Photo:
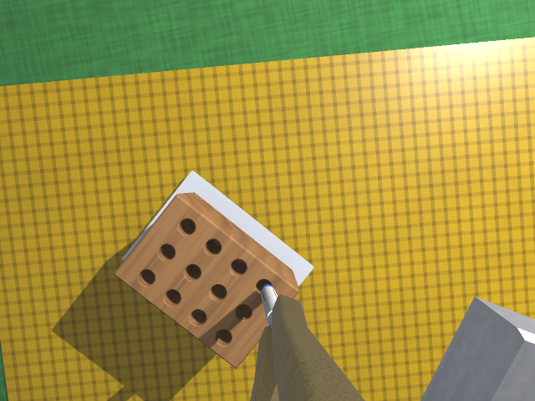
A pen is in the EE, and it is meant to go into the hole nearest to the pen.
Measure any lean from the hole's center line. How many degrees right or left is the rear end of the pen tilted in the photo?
3° right.
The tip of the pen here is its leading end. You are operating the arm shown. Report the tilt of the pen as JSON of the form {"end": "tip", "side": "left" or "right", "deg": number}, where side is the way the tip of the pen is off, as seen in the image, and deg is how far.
{"end": "tip", "side": "left", "deg": 3}
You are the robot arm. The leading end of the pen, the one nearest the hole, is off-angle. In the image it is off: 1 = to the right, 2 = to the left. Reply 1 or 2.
2
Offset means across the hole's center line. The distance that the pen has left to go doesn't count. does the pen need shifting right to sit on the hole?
no
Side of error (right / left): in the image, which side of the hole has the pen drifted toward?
Right
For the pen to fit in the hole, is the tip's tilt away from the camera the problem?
Yes
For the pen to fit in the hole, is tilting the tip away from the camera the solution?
No
